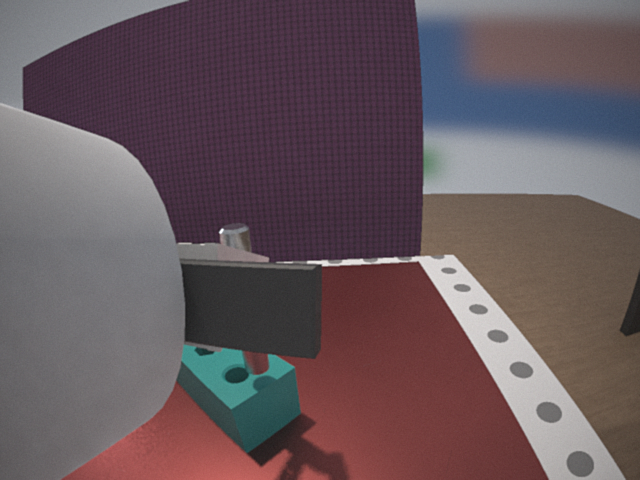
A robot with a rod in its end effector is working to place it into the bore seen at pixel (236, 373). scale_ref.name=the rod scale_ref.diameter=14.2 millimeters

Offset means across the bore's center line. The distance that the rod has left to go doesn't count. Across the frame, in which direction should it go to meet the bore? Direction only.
left

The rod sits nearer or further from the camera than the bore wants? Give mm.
Nearer, 11.2 mm.
